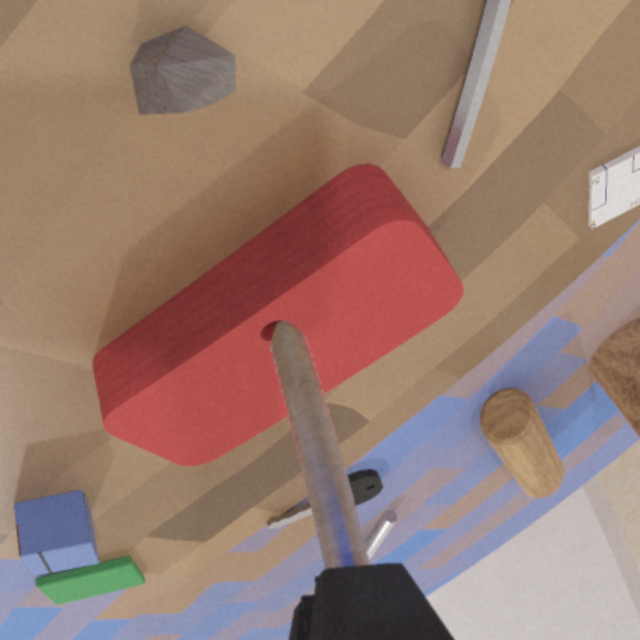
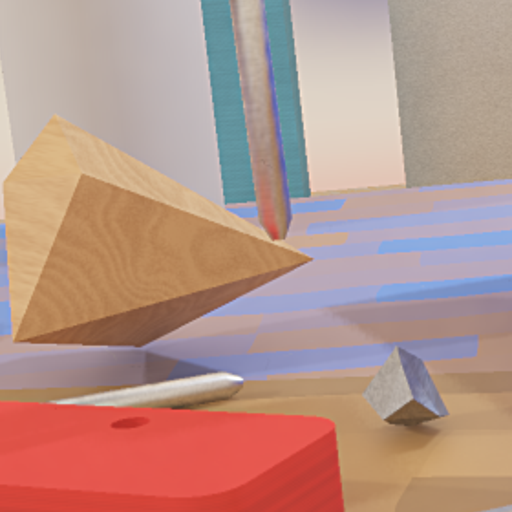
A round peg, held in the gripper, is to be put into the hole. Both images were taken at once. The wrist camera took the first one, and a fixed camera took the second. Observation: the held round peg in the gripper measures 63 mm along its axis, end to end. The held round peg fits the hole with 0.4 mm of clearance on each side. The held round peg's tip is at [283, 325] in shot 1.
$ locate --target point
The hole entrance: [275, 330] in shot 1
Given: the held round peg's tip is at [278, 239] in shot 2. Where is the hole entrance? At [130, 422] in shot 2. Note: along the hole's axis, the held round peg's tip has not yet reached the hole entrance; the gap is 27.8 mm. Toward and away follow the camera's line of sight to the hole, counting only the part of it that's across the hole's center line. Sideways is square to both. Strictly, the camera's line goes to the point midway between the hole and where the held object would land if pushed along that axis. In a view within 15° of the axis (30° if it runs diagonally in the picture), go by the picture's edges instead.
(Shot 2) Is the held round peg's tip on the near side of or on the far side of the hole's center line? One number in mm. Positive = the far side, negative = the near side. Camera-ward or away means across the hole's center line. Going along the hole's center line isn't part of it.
22
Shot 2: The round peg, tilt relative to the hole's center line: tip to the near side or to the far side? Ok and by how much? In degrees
4.5 degrees to the near side
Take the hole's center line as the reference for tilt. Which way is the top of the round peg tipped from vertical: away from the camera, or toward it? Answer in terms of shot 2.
away
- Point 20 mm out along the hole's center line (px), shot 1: [300, 397]
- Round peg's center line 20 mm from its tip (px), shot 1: [309, 418]
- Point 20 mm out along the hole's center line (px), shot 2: [116, 320]
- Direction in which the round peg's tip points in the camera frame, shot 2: [0.12, 0.98, 0.15]
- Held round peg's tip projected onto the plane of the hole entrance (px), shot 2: [293, 374]
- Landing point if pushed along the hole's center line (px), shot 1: [239, 222]
